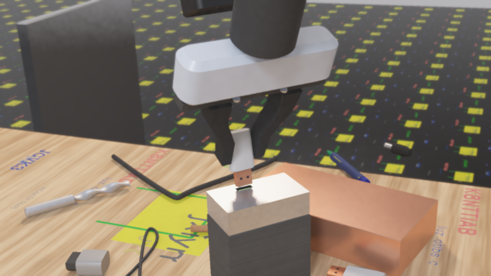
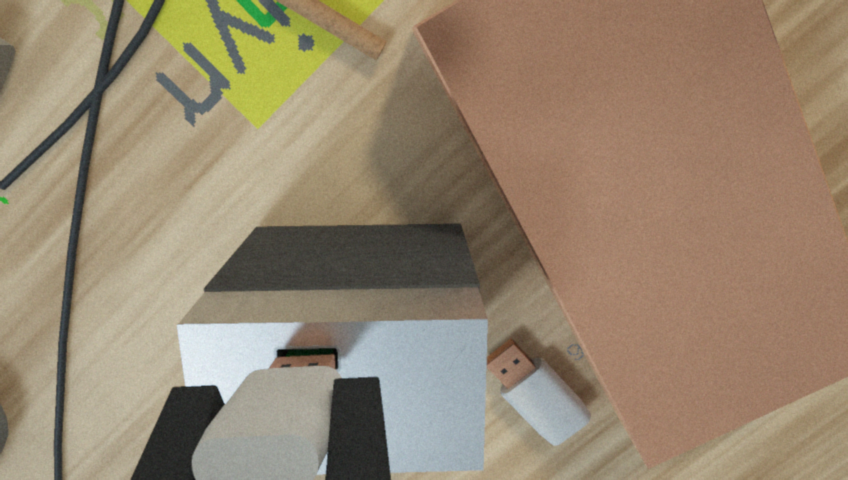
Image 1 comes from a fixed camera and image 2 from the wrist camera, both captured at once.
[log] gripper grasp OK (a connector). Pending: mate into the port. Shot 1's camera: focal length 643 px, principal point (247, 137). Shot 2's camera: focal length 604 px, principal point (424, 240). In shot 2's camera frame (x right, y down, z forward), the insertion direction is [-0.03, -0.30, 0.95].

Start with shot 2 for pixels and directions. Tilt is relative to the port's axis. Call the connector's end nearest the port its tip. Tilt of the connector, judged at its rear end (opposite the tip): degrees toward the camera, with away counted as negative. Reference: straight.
9.1°
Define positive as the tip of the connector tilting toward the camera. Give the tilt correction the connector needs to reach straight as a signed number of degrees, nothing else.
9.1
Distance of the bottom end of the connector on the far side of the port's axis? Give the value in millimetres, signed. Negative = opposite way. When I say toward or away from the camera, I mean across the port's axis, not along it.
0
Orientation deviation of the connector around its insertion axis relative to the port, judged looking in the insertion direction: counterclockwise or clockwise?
counterclockwise
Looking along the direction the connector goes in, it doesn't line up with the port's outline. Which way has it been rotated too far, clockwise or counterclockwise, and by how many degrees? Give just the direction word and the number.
counterclockwise 2.0
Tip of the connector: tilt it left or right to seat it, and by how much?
Left by 3.6°
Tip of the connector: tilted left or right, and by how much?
Right by 3.6°
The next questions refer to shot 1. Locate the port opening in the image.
(244, 187)
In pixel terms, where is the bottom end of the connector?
(243, 184)
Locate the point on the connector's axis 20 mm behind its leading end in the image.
(240, 157)
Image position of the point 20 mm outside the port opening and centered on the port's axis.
(243, 162)
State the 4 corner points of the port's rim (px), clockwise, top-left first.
(234, 188), (250, 184), (253, 187), (237, 191)
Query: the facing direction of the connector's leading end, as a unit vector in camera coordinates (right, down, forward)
[0.11, 0.97, 0.22]
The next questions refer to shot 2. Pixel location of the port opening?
(307, 359)
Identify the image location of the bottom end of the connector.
(305, 366)
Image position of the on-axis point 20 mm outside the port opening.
(289, 415)
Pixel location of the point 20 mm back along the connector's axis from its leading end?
(284, 406)
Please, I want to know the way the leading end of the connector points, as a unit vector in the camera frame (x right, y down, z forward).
[-0.02, -0.13, 0.99]
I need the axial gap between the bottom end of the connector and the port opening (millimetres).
2
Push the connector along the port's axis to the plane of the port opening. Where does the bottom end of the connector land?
(307, 360)
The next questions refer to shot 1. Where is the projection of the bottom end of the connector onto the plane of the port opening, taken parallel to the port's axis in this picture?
(244, 188)
